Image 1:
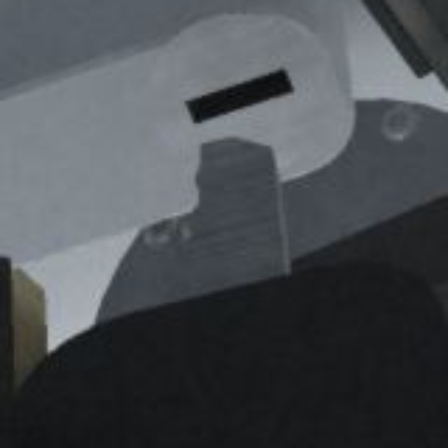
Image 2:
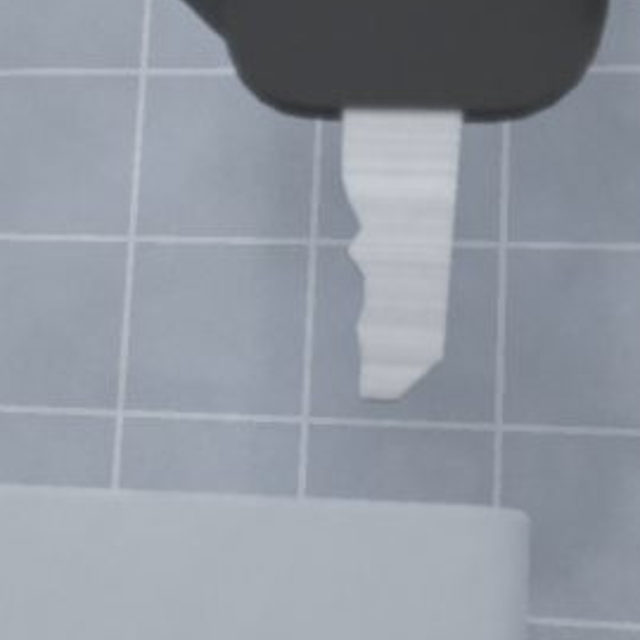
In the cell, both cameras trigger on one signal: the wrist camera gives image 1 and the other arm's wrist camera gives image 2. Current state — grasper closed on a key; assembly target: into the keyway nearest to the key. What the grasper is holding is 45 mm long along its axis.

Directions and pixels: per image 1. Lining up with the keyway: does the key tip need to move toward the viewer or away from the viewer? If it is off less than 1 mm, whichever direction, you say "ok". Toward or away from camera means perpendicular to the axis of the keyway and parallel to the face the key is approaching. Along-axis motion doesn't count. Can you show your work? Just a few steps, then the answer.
Image 1: leading end at (220, 151), keyway at (239, 96)
Image 2: leading end at (378, 399), keyway at (396, 510)
Let g be the gap along the axis, d the offset away from image 1's camera, and s the offset to the right in image 1
s ≈ -1.3 mm
In image 1 it looks 3.9 mm out along the axis: 0.47 g + 0.88 d + 0.01 s = 3.9
In image 2 it looks 7.4 mm out along the axis: 1.0 g + 0.06 d + 0.02 s = 7.4
Solving: g = 7.4 mm, d = 0.5 mm
Final answer: ok
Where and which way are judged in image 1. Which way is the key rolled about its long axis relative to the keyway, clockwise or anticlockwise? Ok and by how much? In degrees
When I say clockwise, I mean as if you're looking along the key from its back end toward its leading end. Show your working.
Across its leading end, its midline runs from (204, 155) to (236, 147)
Matched to the keyway, that would run from (204, 156) to (235, 145)
So it's rolled about 6° clockwise
Final answer: 6° clockwise
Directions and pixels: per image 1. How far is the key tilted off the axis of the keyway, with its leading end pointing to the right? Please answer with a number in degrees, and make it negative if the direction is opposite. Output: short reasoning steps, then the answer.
Leading end at (220, 151)
30 mm back along its center line: (234, 416)
If it were straight, that would be at (212, 424)
The difference has a component of 21.8 px to the right
At about 17.99 px/mm, that's 21.8 / 17.99 = 1.2 mm
Its back end leans asin(1.2 / 30) = 2° that way, so its leading end points to the left
Final answer: -2
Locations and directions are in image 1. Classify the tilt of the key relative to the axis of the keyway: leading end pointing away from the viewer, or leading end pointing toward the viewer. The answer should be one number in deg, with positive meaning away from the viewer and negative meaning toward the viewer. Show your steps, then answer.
Leading end at (220, 151)
30 mm back along its center line: (234, 416)
If it were straight, that would be at (212, 424)
The difference has a component of 8.2 px toward the viewer
At about 15.26 px/mm, that's 8.2 / 15.26 = 0.5 mm
Its back end leans asin(0.5 / 30) = 1° that way, so its leading end points away from the viewer
Final answer: 1
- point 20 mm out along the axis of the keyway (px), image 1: (238, 242)
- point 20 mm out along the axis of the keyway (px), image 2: (406, 216)
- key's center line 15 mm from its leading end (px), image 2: (395, 182)
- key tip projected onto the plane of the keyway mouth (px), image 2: (374, 509)
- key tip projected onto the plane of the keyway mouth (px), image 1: (221, 101)
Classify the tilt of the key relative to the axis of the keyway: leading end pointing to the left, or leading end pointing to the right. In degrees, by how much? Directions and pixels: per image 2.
3° left
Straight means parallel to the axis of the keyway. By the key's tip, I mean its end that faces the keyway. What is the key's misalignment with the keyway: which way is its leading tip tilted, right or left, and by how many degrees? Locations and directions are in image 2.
Left, 3 degrees
